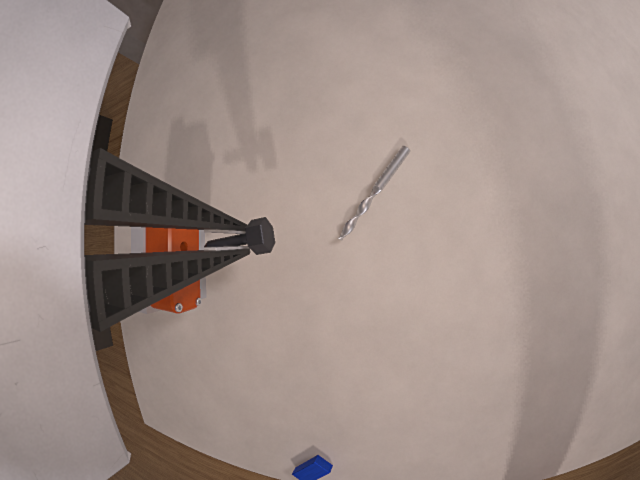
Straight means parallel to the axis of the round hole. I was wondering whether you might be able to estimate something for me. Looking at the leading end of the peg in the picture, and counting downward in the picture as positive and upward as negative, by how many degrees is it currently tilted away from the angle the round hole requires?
+10°
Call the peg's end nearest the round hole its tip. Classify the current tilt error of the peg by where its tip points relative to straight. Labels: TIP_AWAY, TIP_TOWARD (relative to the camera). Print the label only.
TIP_TOWARD
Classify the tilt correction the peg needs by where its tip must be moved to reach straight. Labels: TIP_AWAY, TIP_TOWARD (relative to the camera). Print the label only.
TIP_AWAY
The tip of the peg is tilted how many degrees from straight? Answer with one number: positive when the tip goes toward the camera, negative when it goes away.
+3°
